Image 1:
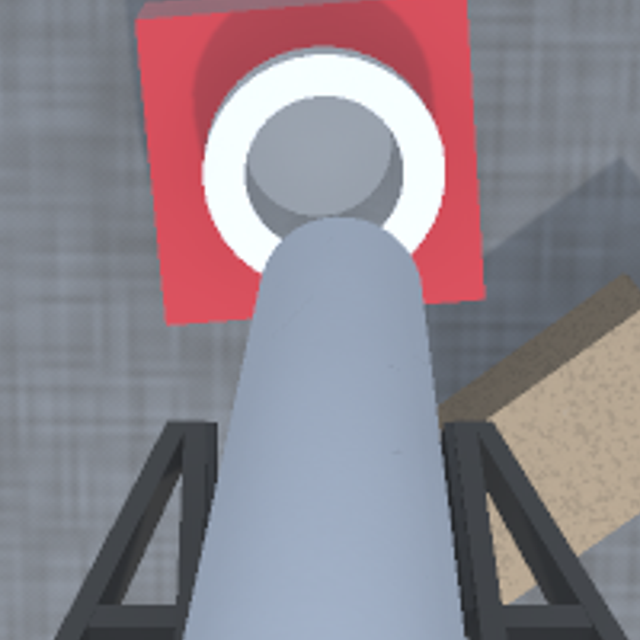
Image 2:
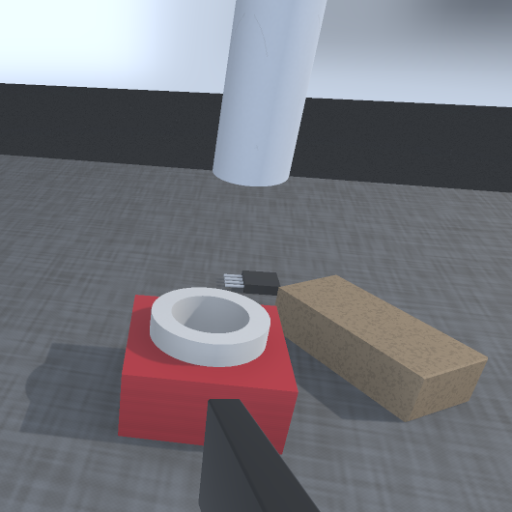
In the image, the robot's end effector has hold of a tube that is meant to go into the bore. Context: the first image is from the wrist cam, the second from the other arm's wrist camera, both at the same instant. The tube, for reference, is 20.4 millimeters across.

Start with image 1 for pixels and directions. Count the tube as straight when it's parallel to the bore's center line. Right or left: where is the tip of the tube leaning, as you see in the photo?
right
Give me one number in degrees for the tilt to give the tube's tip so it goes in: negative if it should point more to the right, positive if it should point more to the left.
+4°
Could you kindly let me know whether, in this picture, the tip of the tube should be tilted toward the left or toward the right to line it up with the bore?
The tip should be tilted toward the left.
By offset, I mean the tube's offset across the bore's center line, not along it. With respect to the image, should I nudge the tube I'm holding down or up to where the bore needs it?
up
